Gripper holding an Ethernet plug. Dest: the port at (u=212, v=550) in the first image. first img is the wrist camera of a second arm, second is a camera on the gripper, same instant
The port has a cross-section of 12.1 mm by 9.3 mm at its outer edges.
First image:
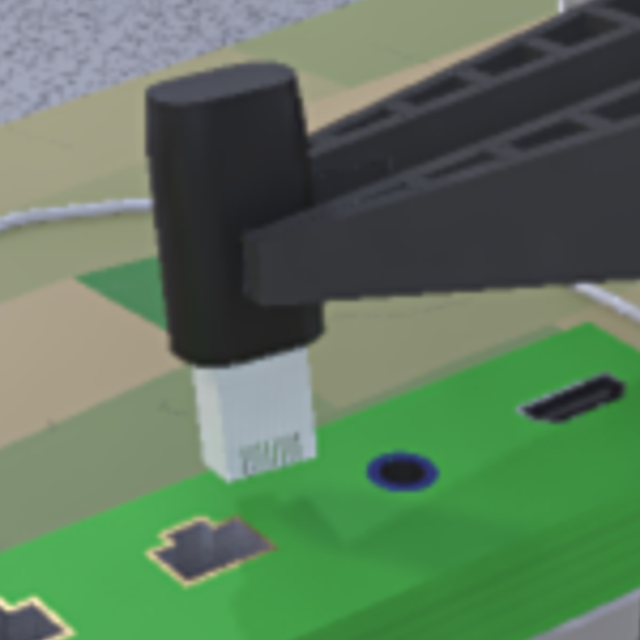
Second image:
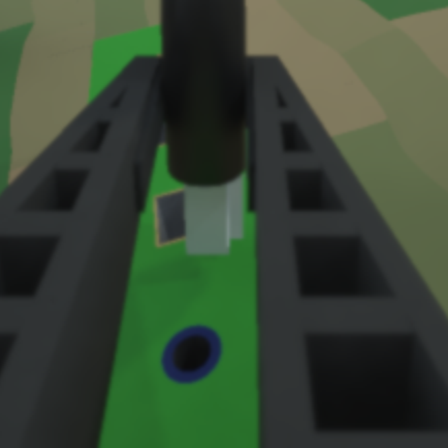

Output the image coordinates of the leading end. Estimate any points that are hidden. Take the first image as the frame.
(260, 461)
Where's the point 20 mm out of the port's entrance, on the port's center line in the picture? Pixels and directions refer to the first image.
(212, 403)
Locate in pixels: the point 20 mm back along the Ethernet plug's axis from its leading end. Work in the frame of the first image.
(243, 303)
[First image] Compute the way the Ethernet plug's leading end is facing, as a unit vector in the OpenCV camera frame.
[0.11, 0.89, 0.44]
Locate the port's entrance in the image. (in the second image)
(176, 214)
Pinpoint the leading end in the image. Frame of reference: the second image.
(209, 228)
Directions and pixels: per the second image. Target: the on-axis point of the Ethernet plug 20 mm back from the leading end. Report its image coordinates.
(207, 123)
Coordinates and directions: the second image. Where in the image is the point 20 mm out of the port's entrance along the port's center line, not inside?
(150, 123)
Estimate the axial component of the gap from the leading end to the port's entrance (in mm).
5 mm
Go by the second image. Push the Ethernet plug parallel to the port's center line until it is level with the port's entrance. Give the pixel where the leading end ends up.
(215, 251)
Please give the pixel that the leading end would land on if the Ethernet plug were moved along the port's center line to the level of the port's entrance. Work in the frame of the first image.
(259, 496)
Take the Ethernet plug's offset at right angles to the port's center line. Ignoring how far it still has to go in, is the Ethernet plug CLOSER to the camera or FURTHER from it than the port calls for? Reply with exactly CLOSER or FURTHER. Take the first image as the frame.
FURTHER
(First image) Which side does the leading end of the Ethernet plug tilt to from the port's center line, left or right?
right
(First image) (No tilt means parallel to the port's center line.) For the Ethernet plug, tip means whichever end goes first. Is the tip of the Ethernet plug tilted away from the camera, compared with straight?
No
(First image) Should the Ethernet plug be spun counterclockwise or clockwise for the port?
Counterclockwise
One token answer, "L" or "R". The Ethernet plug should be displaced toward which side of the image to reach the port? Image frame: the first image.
L
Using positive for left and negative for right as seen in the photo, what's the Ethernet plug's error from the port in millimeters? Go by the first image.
-6 mm
